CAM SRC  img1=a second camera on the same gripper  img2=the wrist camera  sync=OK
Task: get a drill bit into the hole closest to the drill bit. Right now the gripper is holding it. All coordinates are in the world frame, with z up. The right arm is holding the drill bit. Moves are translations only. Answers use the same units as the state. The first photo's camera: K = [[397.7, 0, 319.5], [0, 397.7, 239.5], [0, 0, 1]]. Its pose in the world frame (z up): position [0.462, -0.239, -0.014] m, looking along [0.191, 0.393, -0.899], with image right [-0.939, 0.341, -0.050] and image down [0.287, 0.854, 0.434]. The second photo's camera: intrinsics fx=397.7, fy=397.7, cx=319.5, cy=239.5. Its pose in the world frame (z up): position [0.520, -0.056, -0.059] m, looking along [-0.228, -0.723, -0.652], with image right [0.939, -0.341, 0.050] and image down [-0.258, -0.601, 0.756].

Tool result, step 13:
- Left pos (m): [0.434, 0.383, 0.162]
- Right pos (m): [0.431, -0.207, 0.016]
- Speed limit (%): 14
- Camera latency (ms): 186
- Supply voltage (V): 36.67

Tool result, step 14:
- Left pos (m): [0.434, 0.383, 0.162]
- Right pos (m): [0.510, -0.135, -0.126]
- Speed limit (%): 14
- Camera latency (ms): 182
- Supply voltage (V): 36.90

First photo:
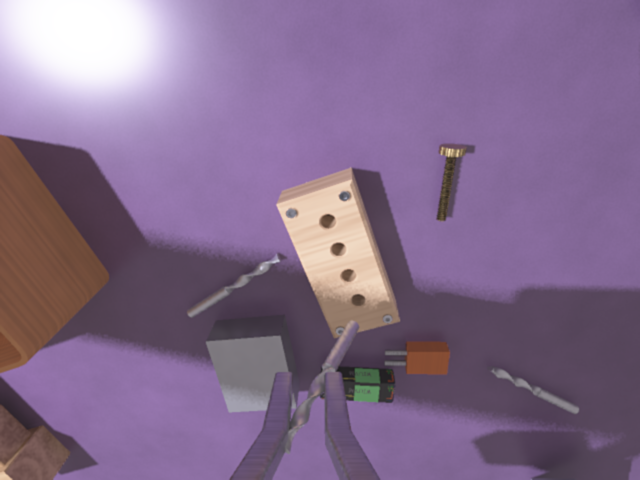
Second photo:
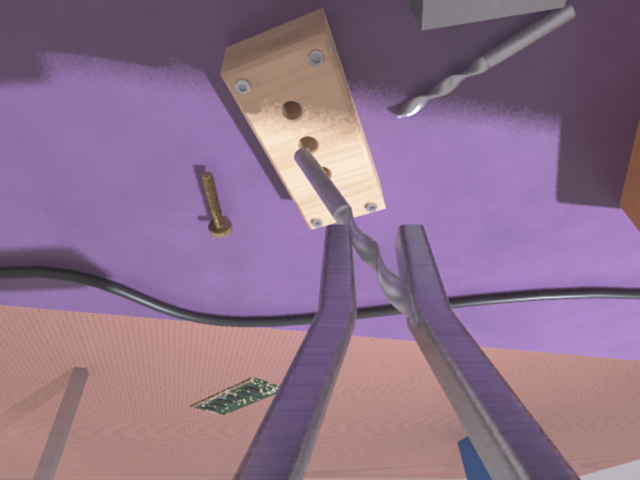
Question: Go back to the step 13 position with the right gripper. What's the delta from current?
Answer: [-0.079, -0.072, 0.142]

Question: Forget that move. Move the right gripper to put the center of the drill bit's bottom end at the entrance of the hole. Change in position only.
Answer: [-0.002, 0.003, -0.022]
